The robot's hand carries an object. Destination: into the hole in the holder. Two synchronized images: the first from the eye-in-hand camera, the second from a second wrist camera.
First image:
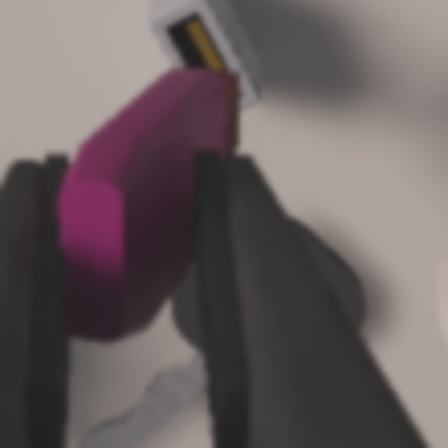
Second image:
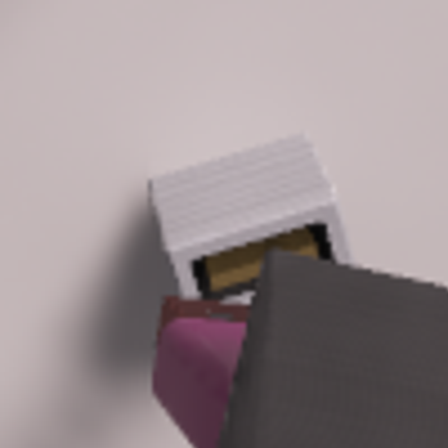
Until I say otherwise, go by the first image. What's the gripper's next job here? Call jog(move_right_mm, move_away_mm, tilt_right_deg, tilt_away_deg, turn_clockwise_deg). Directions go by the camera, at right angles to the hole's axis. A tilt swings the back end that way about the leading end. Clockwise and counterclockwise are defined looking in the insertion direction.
jog(-2.3, -3.9, 14, 4, -28)
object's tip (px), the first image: x=221, y=119
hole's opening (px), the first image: x=204, y=62
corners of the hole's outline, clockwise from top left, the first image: x=162, y=27, x=197, y=10, x=245, y=96, x=210, y=112
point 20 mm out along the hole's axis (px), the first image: x=200, y=122
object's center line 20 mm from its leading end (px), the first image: x=171, y=175
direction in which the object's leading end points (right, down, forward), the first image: [0.29, -0.25, 0.92]
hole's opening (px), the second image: x=263, y=263
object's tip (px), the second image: x=228, y=328
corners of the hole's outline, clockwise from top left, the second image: x=188, y=260, x=324, y=219, x=336, y=265, x=202, y=306
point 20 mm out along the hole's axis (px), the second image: x=305, y=380
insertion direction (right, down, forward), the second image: [-0.21, -0.43, 0.88]
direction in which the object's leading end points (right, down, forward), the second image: [-0.33, -0.21, 0.92]
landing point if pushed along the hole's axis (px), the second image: x=213, y=278
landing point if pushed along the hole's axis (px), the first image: x=221, y=93
